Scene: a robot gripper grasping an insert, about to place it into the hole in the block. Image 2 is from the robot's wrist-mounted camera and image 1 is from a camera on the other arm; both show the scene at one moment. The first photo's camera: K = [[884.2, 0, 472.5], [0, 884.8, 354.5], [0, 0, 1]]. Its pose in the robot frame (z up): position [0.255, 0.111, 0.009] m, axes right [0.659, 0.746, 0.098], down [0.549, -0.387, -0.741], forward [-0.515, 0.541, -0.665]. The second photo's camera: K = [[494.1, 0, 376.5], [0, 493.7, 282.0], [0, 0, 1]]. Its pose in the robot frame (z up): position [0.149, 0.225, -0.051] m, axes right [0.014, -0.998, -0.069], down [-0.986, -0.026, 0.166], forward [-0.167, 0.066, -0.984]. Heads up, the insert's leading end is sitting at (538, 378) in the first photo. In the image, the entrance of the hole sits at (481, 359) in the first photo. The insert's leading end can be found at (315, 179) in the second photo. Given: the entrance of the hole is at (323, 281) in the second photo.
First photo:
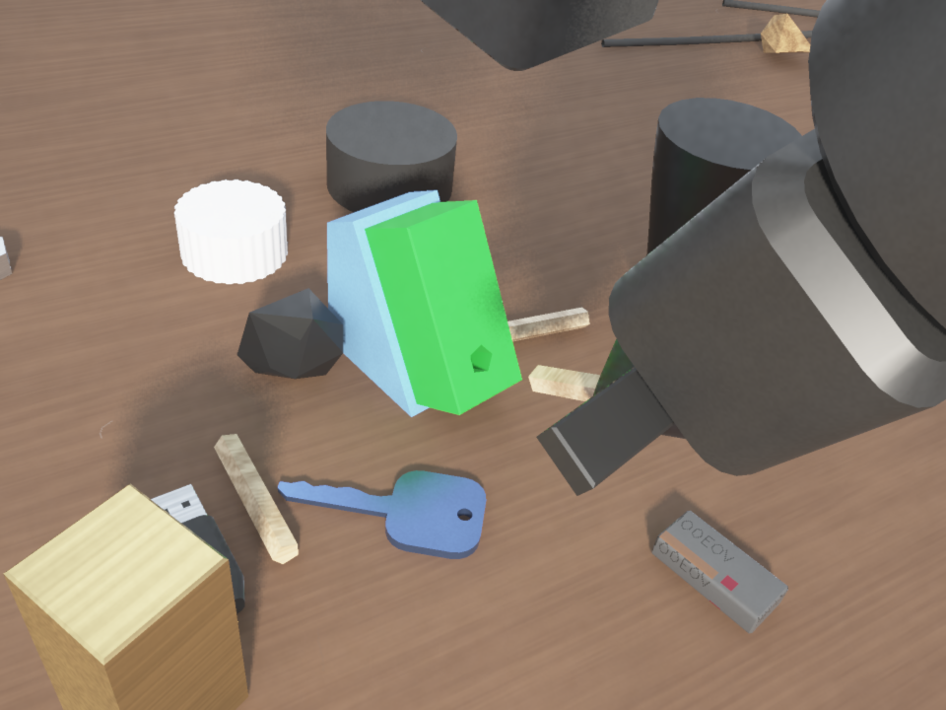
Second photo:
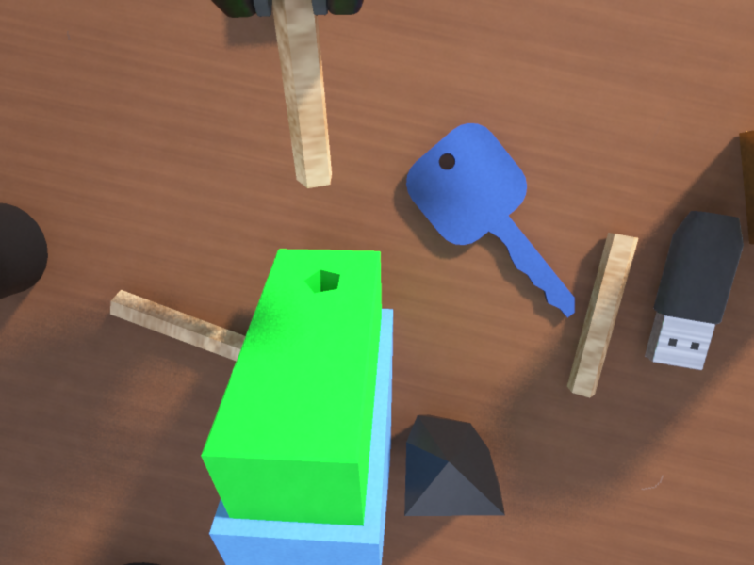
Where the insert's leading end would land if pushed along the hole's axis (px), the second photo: (326, 273)

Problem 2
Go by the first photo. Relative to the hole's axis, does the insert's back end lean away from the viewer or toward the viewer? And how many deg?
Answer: 0°

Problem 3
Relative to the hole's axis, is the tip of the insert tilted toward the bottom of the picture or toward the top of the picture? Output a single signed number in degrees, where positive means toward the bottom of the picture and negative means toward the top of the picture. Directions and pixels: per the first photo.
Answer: 0

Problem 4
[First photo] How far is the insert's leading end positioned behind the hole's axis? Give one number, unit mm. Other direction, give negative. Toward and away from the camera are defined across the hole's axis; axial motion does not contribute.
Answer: 1.1

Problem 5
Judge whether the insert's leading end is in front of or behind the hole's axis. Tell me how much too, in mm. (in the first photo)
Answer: Behind, 1.1 mm
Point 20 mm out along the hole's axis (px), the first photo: (529, 367)

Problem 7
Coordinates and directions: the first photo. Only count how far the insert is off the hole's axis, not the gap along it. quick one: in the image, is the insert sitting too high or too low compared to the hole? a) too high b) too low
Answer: b

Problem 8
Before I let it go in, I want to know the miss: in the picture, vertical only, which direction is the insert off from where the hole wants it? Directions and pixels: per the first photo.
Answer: Down
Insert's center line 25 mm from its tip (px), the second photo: (299, 34)
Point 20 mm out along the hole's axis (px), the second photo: (313, 199)
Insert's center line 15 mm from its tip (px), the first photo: (580, 386)
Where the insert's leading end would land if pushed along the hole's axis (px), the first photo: (482, 368)
